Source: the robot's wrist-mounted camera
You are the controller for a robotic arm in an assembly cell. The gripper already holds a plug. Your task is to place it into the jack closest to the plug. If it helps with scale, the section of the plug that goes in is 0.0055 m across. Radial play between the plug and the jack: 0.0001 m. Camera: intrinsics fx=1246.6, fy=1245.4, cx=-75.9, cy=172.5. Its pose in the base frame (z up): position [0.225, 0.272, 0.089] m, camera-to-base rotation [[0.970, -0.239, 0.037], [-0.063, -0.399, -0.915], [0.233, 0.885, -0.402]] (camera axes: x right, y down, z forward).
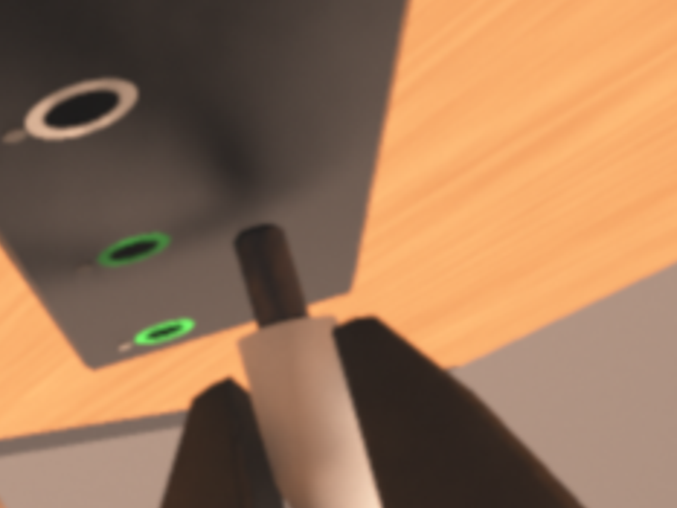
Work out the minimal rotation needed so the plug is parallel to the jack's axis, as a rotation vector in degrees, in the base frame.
[-5, 3, 0]
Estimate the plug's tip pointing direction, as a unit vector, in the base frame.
[0.05, 0.08, -1.00]
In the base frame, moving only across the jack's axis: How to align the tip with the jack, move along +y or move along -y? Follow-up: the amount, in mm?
-y, 3.5 mm
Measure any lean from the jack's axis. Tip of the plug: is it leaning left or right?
Right.
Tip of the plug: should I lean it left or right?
Left.
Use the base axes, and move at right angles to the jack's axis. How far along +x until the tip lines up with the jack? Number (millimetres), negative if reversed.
-12.4
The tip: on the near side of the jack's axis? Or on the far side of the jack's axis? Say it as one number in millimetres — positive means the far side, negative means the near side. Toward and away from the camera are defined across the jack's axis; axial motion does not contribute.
-0.4
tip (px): [256, 229]
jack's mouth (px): [133, 249]
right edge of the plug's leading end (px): [274, 224]
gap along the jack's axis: 2.2 mm
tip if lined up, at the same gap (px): [139, 268]
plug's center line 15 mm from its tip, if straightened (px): [307, 364]
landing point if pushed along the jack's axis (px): [249, 210]
